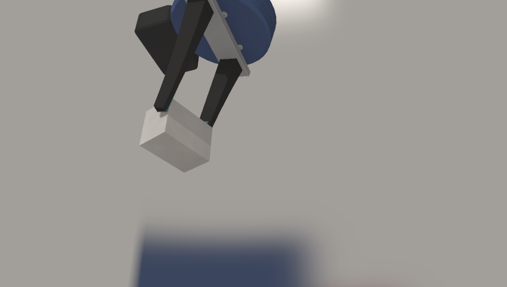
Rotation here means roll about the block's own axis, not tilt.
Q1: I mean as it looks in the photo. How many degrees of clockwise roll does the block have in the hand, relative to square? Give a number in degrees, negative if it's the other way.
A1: -19.2
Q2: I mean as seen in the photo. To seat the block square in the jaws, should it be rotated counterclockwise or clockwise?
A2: clockwise
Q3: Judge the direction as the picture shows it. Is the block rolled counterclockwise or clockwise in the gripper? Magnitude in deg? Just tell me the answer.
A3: 19.2 degrees counterclockwise
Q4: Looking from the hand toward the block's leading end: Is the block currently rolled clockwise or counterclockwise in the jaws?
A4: clockwise
